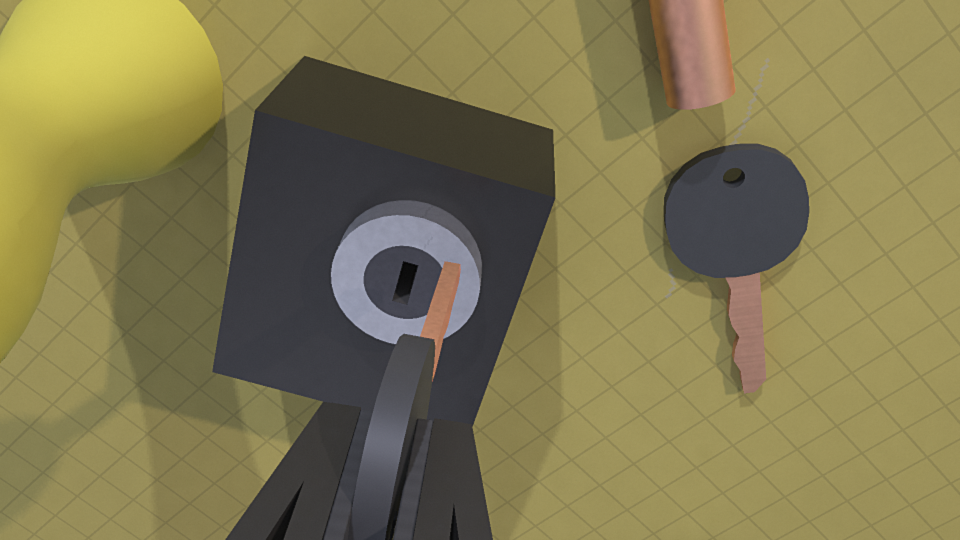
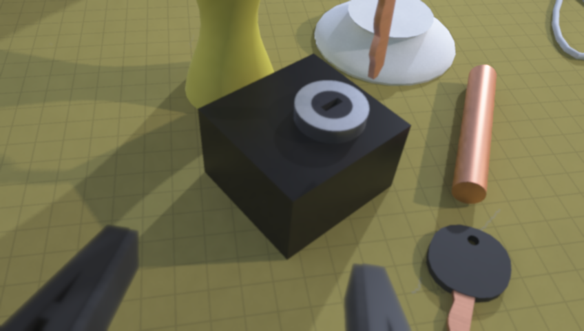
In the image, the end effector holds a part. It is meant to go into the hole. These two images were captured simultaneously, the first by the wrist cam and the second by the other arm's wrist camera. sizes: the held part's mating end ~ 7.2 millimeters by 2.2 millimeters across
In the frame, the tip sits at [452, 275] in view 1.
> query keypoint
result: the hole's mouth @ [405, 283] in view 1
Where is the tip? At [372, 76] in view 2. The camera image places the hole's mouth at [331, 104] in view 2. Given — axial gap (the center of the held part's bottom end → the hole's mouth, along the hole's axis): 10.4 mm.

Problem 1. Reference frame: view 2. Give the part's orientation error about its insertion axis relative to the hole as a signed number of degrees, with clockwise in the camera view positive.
-8°

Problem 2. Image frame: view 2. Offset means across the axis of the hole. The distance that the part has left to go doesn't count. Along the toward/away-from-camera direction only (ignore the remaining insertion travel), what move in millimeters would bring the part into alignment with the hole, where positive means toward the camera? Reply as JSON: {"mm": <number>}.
{"mm": 3.8}

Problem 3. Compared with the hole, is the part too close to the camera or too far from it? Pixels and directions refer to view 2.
Too far

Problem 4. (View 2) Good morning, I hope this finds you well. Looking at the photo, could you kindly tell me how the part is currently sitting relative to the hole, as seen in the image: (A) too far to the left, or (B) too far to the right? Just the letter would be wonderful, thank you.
B

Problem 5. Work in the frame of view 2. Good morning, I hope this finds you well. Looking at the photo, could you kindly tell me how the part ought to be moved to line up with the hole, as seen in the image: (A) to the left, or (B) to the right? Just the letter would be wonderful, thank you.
A

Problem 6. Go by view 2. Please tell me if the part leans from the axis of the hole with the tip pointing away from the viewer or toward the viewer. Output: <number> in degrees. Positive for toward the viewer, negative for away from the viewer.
2

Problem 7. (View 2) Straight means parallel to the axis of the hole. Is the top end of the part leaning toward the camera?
No

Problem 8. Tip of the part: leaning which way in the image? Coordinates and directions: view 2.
Right

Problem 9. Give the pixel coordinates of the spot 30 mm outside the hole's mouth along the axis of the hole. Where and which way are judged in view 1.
[372, 399]

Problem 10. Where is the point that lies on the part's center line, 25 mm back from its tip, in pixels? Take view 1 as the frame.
[421, 375]

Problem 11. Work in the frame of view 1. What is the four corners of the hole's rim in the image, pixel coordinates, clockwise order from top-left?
[403, 260], [418, 265], [407, 304], [392, 300]

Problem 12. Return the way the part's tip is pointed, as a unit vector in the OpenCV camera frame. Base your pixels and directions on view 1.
[0.12, -0.47, 0.88]

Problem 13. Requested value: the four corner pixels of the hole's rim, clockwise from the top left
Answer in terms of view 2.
[320, 107], [337, 97], [343, 101], [325, 111]

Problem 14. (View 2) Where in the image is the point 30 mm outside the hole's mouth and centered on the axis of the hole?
[345, 20]

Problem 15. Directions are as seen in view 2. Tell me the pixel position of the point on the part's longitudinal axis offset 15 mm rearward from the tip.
[380, 32]

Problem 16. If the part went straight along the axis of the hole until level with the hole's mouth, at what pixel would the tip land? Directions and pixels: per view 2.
[366, 102]

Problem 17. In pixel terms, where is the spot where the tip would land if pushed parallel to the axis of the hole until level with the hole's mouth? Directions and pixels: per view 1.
[458, 241]

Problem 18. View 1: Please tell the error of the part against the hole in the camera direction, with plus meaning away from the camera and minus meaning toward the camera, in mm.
-9.2 mm

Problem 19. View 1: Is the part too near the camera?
Yes
